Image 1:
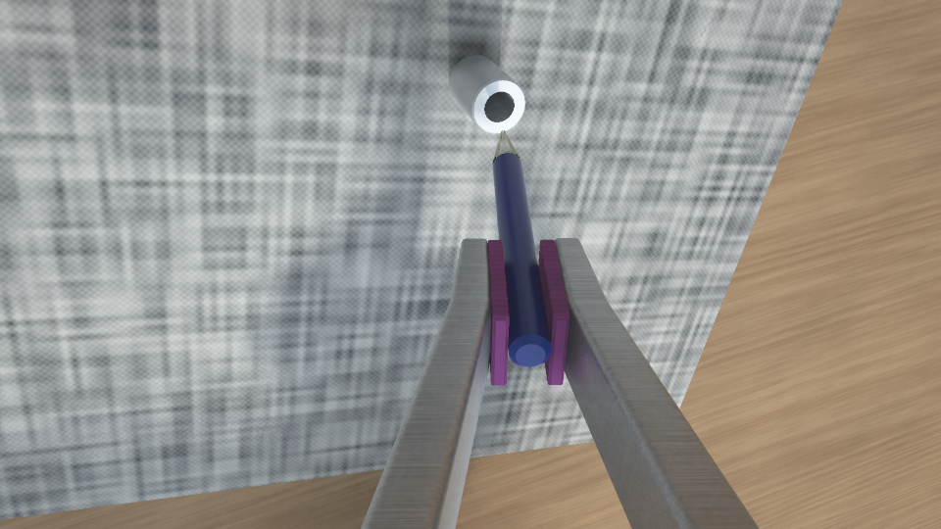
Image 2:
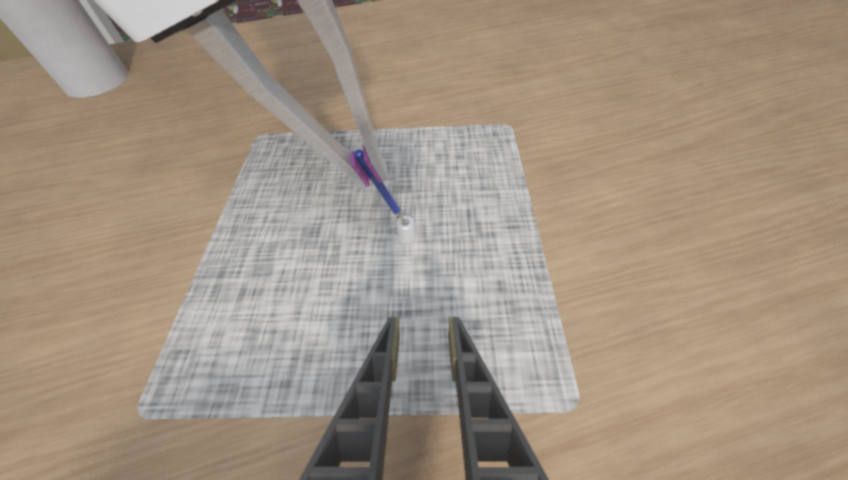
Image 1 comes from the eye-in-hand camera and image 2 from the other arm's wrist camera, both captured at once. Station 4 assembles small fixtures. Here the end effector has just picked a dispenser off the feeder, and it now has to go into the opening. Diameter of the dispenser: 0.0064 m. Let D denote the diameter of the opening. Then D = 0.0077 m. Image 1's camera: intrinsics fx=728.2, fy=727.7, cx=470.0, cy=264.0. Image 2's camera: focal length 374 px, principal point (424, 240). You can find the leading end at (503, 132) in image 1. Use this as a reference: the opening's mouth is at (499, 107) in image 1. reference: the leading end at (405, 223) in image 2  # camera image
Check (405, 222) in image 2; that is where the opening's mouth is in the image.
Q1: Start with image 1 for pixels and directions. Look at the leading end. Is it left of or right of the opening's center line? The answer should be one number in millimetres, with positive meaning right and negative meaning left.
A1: 0
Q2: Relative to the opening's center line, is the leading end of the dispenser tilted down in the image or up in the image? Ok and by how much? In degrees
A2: 1° up
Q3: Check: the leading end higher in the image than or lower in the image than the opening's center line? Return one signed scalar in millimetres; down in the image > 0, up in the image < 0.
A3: 5
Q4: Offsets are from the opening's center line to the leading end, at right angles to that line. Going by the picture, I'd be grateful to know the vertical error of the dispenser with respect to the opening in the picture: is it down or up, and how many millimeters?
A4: Down, 5 mm
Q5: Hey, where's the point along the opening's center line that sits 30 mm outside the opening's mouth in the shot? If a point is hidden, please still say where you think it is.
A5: (549, 157)
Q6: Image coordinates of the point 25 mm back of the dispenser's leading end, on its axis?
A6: (509, 181)
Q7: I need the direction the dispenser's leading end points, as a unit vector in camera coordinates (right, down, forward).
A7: [-0.01, -0.56, 0.83]
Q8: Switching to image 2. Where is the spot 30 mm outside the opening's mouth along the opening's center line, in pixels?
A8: (401, 195)
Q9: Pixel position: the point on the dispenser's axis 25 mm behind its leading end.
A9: (392, 205)
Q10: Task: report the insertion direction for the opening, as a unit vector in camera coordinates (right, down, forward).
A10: [0.04, 0.61, 0.79]
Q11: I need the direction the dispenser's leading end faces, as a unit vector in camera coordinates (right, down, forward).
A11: [0.33, 0.52, 0.78]
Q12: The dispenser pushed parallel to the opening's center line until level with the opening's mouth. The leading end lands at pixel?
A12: (405, 226)
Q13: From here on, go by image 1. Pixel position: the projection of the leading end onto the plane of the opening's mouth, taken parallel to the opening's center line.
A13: (498, 127)
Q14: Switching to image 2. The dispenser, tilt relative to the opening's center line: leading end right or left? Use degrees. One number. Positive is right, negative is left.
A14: 17
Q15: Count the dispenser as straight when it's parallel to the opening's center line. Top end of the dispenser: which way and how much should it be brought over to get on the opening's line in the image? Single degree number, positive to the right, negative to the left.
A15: 17°
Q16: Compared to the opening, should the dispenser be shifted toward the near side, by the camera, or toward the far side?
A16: Toward the far side, 5 mm.
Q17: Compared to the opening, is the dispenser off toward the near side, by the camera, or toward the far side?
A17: Toward the near side, 5 mm.
